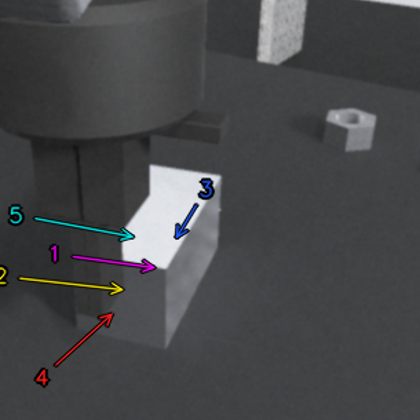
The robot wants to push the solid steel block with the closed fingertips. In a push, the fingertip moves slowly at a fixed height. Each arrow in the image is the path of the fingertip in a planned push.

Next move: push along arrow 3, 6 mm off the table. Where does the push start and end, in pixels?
From (196, 205) to (176, 237)

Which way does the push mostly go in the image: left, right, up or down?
down

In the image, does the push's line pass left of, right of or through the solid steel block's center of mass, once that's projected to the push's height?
Through it

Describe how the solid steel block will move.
It slides along with almost no turn.
